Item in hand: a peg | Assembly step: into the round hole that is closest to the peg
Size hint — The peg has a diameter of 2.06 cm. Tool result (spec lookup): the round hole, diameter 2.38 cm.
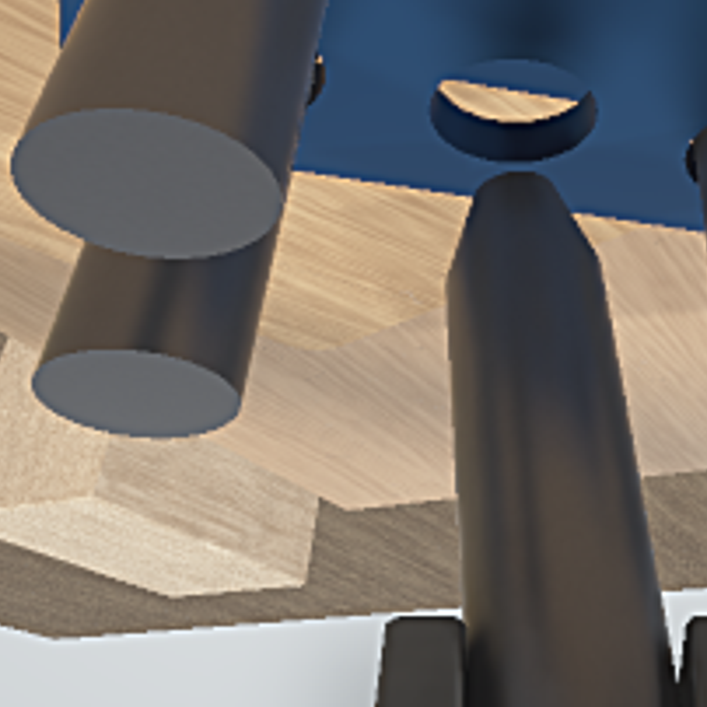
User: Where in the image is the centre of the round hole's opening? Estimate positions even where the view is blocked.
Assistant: (513, 114)
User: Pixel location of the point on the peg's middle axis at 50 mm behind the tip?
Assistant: (564, 624)
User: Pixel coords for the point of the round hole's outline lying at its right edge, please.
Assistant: (597, 115)
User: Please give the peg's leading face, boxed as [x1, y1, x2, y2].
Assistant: [473, 170, 554, 218]
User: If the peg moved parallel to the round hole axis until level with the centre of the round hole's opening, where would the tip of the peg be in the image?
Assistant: (515, 147)
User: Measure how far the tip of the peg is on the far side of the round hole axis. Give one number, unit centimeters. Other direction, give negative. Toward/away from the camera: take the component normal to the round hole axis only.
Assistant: 0.80
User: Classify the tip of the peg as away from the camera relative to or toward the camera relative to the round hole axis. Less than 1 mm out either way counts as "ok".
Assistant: Away
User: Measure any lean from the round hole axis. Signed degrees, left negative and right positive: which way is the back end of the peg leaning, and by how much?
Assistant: +7°
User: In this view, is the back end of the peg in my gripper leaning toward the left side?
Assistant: No
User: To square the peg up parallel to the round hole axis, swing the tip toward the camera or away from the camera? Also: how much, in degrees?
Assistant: Toward, 1°
